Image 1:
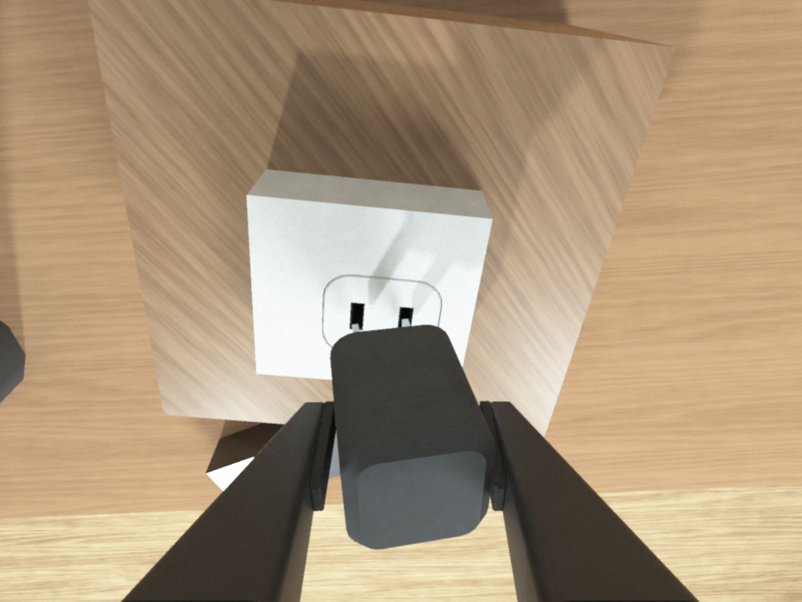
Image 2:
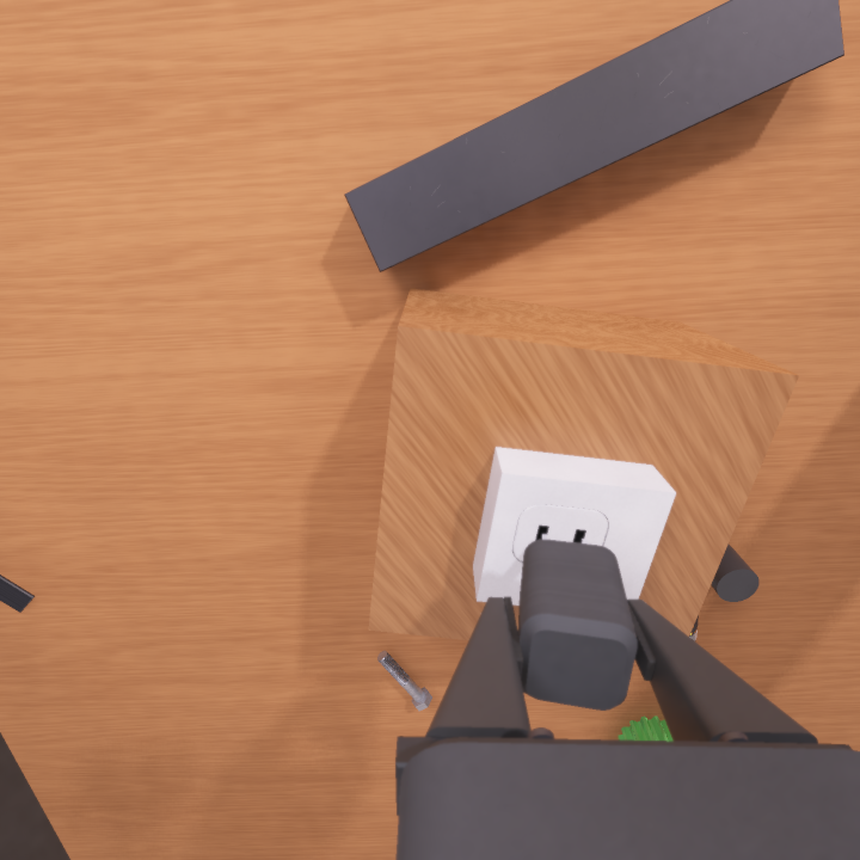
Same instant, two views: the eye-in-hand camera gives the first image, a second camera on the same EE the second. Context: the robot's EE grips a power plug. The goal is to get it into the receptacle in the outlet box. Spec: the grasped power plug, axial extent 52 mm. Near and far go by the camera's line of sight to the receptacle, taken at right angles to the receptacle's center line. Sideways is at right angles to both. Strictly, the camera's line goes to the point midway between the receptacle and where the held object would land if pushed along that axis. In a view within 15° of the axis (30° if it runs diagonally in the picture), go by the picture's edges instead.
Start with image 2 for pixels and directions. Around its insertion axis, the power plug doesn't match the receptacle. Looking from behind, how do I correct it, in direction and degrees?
Clockwise by 6°

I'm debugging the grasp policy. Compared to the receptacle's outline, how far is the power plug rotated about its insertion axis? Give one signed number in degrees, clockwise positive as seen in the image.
-6°

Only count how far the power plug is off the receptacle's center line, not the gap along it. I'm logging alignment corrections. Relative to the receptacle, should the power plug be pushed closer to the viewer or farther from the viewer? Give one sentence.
It should be pushed farther from the viewer.

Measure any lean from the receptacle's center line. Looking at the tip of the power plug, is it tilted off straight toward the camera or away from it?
Away

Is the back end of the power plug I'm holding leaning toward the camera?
Yes.

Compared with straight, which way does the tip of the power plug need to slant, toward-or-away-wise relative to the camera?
Toward the camera

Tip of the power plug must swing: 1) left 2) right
1

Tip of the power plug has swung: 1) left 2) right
2

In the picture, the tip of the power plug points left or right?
right
